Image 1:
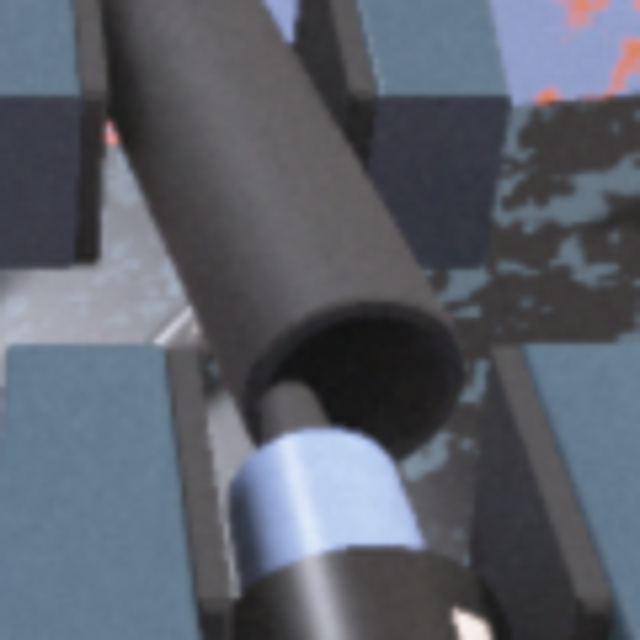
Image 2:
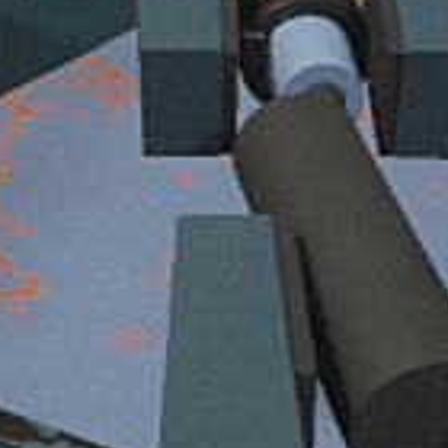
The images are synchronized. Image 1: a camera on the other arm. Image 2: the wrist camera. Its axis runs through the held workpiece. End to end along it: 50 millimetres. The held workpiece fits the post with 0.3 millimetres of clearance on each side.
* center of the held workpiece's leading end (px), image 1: (356, 392)
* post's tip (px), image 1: (287, 404)
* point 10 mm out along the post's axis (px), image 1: (262, 308)
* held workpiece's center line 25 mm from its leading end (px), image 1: (252, 189)
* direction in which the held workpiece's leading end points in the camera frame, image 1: [0.19, 0.53, -0.83]
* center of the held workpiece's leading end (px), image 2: (294, 148)
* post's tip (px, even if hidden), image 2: (333, 135)
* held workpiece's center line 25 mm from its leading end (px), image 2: (352, 270)
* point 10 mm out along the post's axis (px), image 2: (347, 177)
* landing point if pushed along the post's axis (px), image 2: (292, 142)
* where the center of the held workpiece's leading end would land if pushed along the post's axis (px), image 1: (361, 408)
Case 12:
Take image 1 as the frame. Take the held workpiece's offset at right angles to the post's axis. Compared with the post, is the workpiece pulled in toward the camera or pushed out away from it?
Pushed out
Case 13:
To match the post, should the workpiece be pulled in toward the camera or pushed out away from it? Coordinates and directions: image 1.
Pulled in
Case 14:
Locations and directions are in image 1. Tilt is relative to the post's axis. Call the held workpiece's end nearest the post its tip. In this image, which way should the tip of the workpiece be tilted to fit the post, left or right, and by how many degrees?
Left, 6.8 degrees
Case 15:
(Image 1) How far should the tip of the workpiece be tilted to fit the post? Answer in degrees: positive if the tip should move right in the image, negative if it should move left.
-6.8°
